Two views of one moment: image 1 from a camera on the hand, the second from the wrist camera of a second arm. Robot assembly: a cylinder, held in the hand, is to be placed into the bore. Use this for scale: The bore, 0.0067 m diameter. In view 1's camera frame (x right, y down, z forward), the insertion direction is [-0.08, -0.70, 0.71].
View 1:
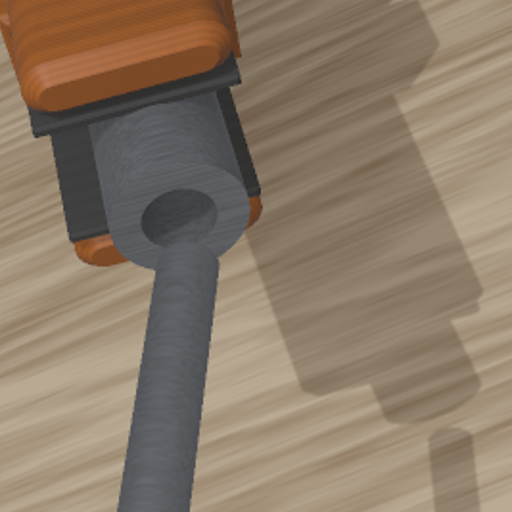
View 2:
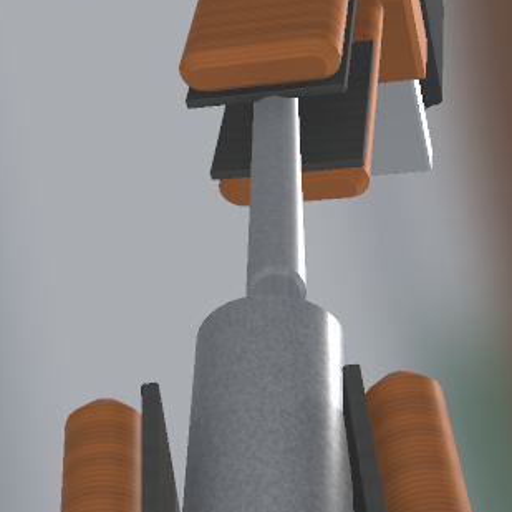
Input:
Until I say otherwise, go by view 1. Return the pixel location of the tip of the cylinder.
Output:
[188, 259]

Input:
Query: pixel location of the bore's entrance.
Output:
[179, 218]

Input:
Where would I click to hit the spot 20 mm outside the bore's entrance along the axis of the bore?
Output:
[222, 388]

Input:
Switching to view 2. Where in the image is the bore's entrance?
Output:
[271, 345]

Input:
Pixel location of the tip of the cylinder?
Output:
[276, 294]

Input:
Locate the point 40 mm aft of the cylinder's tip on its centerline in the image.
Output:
[275, 111]

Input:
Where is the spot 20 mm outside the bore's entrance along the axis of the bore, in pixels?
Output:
[274, 180]

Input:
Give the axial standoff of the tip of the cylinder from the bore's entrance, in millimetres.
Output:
6 mm

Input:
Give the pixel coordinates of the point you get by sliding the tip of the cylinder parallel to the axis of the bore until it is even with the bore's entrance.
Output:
[275, 345]

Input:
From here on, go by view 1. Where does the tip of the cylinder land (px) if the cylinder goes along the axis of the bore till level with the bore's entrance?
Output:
[178, 216]

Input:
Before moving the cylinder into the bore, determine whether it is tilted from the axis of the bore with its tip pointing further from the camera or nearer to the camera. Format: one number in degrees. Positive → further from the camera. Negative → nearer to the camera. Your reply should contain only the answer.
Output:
-1

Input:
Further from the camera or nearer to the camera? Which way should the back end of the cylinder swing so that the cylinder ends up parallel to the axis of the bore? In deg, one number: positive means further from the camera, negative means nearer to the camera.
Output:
-1

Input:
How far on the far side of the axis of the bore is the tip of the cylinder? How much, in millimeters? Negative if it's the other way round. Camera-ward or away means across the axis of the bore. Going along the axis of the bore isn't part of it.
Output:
0

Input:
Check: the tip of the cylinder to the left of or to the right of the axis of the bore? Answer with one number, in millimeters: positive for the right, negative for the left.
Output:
0

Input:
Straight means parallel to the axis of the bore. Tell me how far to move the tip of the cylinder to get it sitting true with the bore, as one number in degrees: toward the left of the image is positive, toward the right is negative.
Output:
16°

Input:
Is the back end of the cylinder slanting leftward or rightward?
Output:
It slants leftward.
